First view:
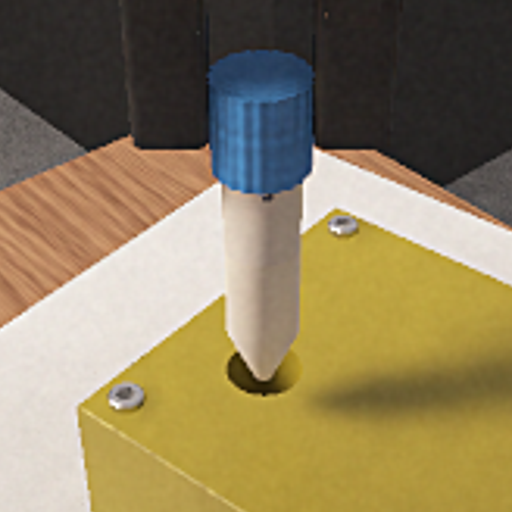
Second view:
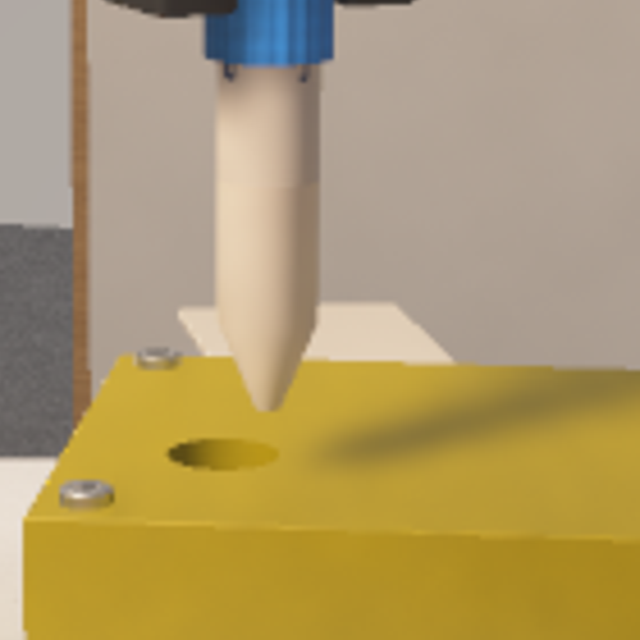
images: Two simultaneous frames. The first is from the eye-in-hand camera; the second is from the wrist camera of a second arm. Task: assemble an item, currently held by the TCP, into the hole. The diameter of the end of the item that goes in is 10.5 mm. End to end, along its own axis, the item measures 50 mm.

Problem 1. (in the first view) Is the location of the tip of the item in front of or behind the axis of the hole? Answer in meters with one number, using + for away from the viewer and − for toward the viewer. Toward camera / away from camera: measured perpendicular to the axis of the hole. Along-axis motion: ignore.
-0.009
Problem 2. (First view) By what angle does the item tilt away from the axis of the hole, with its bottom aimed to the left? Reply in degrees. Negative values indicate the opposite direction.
0
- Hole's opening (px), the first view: [264, 368]
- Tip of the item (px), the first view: [263, 374]
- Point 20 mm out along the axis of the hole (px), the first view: [264, 269]
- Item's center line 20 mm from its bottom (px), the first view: [262, 268]
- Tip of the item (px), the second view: [268, 408]
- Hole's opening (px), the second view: [223, 454]
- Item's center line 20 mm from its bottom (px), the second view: [268, 220]
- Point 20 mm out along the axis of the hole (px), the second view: [224, 273]
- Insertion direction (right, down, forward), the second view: [-0.02, 0.97, 0.25]
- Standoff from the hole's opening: 0.007 m
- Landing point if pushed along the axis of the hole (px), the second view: [267, 474]
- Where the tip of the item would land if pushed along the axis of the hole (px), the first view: [263, 408]
